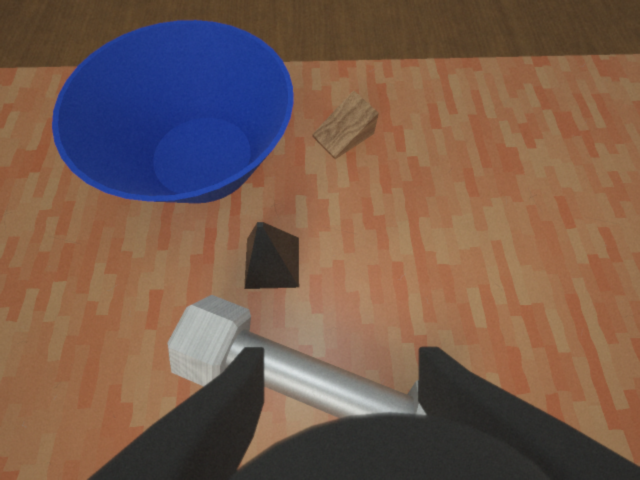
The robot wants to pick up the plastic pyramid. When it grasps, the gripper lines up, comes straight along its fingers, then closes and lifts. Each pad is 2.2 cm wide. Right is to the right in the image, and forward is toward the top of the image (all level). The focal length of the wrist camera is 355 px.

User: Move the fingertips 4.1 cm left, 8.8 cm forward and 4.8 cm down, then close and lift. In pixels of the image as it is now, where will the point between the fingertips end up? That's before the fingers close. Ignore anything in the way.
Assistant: (264, 224)

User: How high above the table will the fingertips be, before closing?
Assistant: 3.7 cm

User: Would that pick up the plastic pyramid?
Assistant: Yes

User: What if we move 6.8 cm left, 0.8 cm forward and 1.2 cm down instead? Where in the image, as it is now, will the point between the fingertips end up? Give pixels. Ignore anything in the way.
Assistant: (179, 356)
